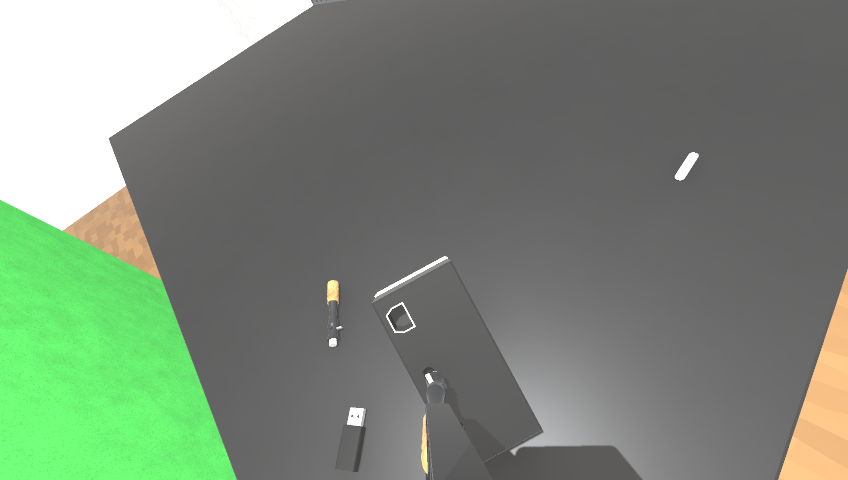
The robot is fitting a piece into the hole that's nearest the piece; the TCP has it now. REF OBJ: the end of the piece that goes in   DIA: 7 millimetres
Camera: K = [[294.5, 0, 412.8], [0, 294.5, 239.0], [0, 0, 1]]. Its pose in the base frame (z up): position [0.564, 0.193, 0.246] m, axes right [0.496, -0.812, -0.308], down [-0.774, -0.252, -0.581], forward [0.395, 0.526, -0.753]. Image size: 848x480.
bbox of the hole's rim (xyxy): [422, 367, 434, 379]

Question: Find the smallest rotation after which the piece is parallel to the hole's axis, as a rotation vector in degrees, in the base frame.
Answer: [3, 1, 2]
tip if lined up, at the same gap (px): [429, 376]
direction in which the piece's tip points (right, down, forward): [0.06, 0.02, 1.00]
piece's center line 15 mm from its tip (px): [435, 389]
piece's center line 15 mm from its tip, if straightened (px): [436, 389]

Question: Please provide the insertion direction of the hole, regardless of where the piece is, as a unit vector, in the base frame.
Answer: [0.38, 0.52, -0.76]
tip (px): [434, 377]
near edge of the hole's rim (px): [428, 367]

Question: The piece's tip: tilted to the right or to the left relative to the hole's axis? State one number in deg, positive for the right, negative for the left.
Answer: 3

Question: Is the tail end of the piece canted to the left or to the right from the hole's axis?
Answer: left
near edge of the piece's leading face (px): [434, 371]
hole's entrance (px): [428, 373]
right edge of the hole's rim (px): [434, 372]

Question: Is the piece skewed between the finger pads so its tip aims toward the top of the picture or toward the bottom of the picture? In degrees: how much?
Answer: 0°
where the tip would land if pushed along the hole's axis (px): [434, 373]
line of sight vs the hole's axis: 24°
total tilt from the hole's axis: 3°
